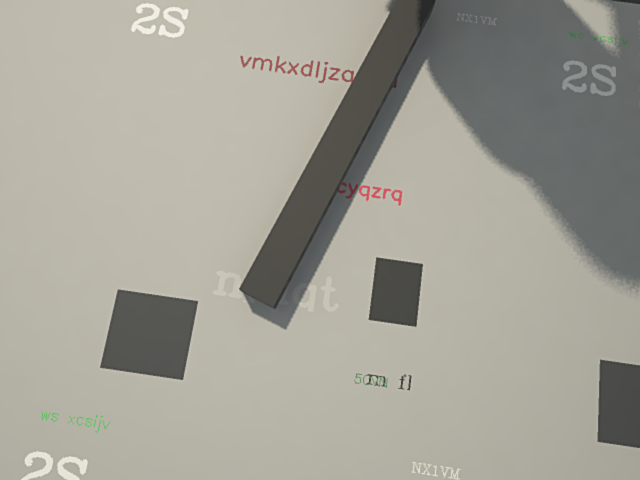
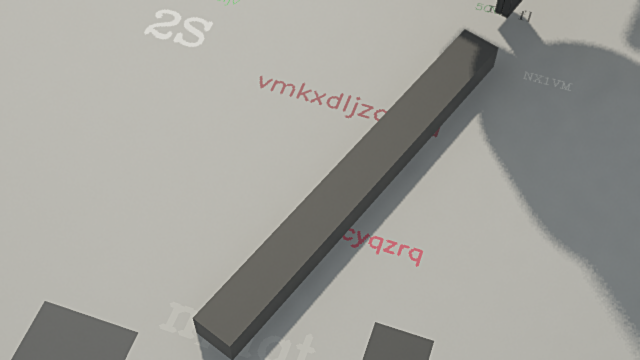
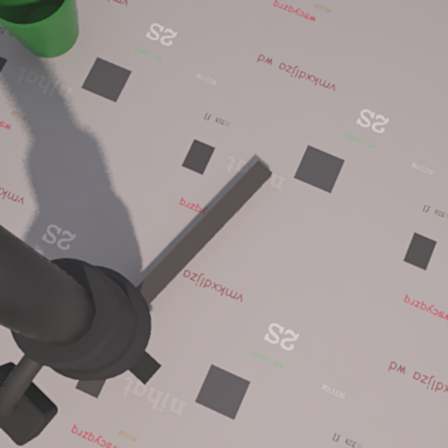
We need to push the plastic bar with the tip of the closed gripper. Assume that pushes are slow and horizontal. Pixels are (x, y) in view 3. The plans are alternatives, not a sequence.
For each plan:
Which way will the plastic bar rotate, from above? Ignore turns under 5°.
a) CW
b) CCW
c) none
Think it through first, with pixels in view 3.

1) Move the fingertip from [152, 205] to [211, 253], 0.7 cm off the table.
Center of mass: [201, 235]
Looking along the push, its line passes 0.7 cm right of the center of mass.
Pushing on the right turns it counterclockwise.
Answer: b

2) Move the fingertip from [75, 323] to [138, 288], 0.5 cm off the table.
Center of mass: [201, 235]
Looking along the push, its line passes 1.3 cm right of the center of mass.
The fingertip meets that side 42° from head-on, so it slides along it, and the force ends up near the center of mass.
Answer: c

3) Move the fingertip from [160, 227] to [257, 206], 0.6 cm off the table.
Center of mass: [201, 235]
Looking along the push, its line passes 1.4 cm left of the center of mass.
Pushing on the left turns it clockwise.
Answer: a

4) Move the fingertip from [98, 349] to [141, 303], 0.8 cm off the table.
Center of mass: [201, 235]
Looking along the push, its line passes 0.4 cm right of the center of mass.
That leaves almost no lever to turn it.
Answer: c
